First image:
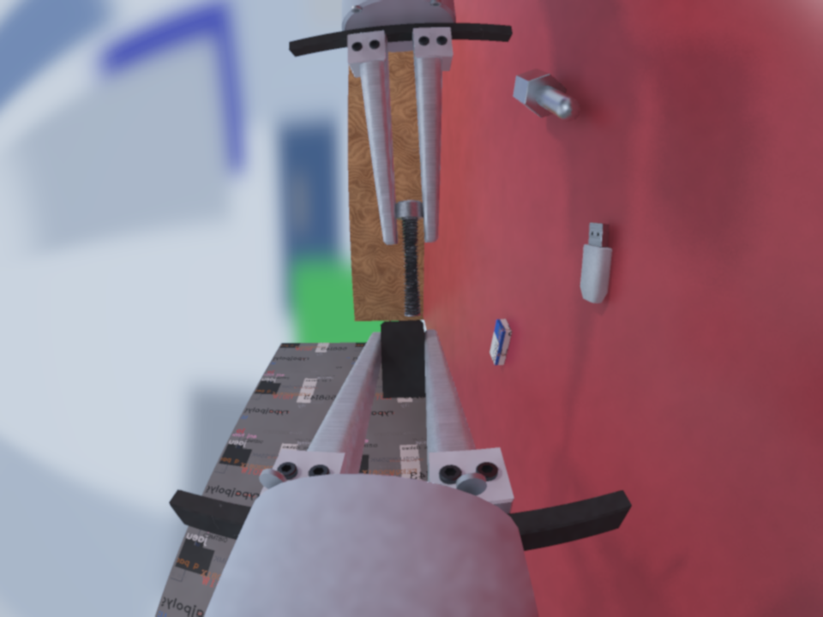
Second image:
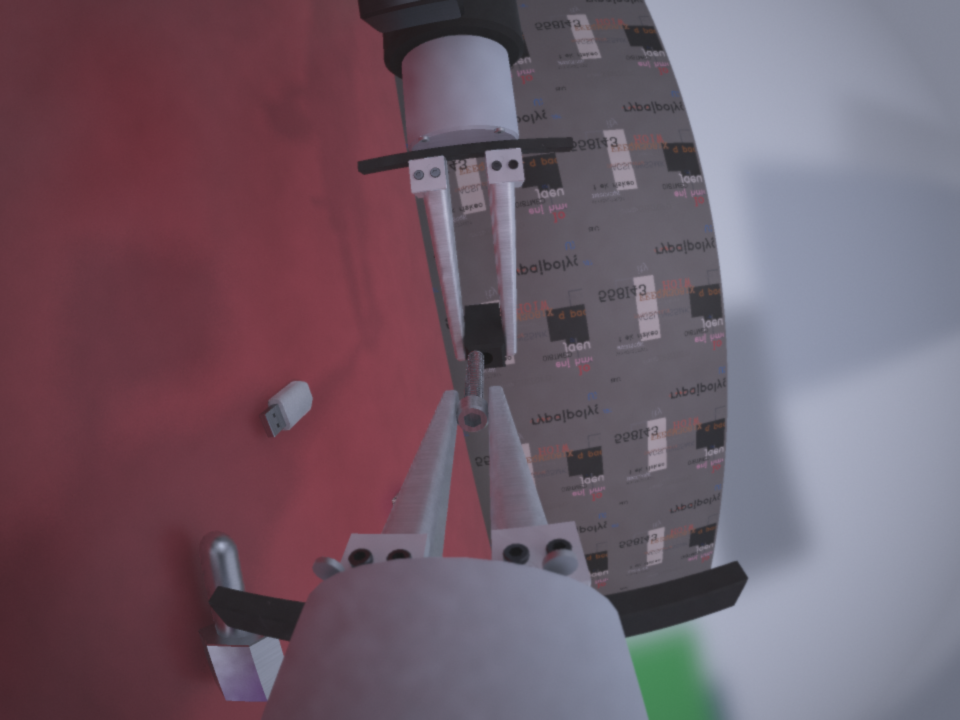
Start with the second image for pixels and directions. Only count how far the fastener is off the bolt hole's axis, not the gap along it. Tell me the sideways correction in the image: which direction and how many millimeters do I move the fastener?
Right, 4.2 mm
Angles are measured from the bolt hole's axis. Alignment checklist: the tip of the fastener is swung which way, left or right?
right
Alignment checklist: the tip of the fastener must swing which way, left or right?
left
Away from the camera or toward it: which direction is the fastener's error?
Toward the camera.
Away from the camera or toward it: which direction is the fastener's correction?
Away from the camera.
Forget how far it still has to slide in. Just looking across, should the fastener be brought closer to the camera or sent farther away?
farther away
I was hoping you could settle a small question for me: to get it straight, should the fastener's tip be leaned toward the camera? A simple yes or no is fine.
Yes
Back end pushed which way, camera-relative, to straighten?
Away from the camera.
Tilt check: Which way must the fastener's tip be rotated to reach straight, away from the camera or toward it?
The tip must be rotated 18° toward the camera.
